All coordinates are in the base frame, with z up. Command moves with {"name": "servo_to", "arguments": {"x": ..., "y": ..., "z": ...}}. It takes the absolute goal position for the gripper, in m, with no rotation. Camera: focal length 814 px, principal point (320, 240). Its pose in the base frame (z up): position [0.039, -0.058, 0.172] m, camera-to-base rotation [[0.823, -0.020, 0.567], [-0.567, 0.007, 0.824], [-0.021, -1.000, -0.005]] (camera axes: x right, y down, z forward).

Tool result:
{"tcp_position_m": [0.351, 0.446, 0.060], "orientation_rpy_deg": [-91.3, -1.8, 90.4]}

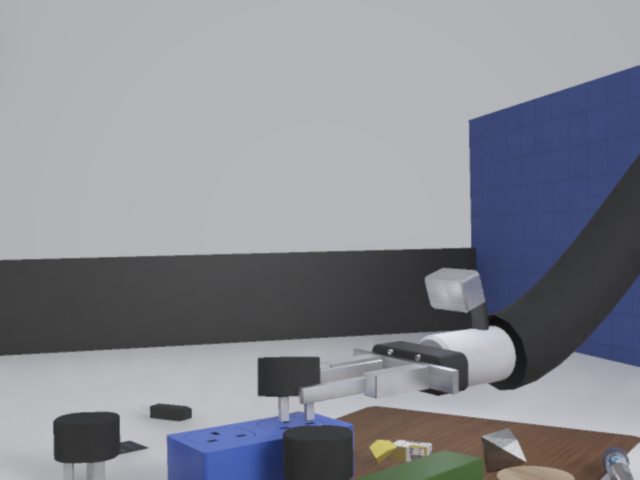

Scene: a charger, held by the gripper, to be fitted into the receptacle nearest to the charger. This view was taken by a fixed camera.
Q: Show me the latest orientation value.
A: [-91.3, -1.8, 90.4]
